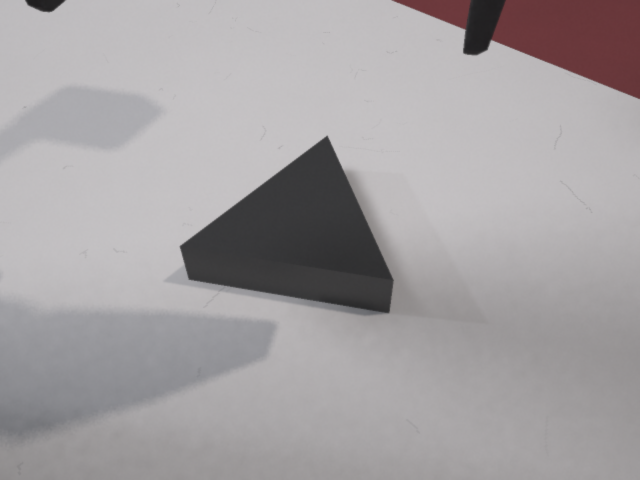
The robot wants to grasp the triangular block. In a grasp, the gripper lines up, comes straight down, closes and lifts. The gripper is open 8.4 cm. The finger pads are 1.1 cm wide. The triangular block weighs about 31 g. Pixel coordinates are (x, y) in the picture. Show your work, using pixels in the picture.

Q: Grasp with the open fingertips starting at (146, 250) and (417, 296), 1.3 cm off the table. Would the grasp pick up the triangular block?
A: Way in: clear.
The fingers overlap it by 0.3 cm from their tips.
Width at the pads: 6.5 cm
Once gripped, the pads press on it head-on.
Weight: about 31 g
Center of mass: (301, 231), 2.0 cm horizontally from the middle of where it's gripped
The pads can hold that.
Answer: Yes
